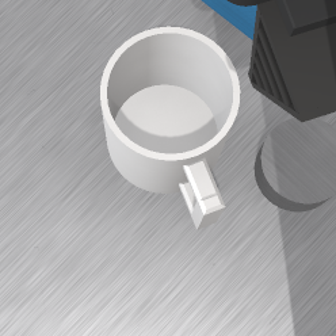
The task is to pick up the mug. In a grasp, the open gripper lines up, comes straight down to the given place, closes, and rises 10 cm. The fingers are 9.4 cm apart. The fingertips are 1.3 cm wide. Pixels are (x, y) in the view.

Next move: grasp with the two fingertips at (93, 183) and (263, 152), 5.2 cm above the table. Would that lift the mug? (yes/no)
yes
